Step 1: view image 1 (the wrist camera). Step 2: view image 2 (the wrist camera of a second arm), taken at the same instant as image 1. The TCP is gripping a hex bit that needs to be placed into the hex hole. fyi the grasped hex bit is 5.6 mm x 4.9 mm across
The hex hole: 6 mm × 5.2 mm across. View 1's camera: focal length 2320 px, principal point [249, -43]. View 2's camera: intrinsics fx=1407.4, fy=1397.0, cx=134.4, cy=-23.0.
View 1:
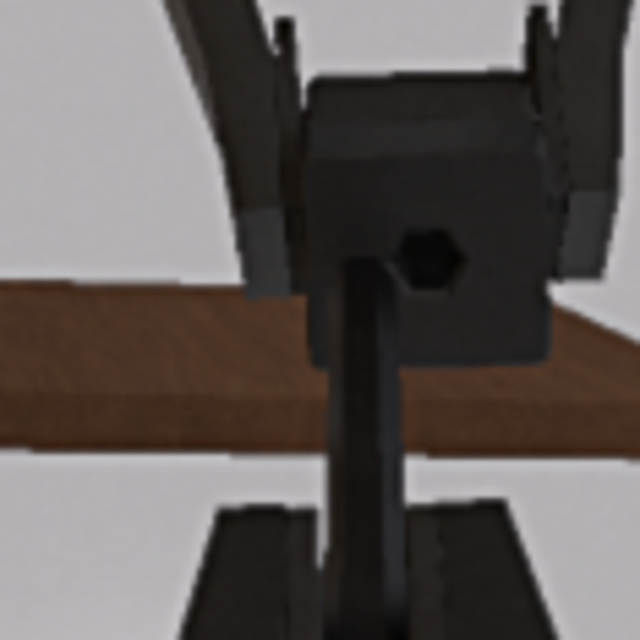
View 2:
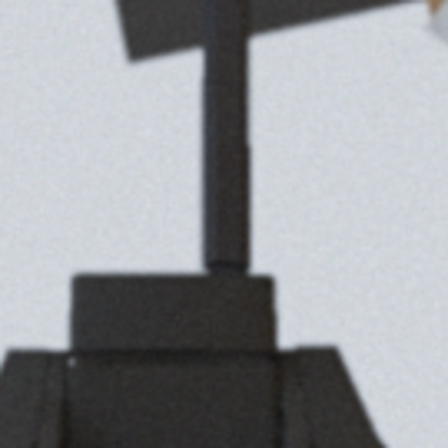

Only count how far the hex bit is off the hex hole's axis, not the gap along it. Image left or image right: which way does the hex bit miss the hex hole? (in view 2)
Image right
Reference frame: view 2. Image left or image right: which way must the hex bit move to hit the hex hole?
Image left
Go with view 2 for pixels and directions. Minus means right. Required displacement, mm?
6 mm
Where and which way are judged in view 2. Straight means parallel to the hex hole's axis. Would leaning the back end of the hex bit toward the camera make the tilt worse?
No
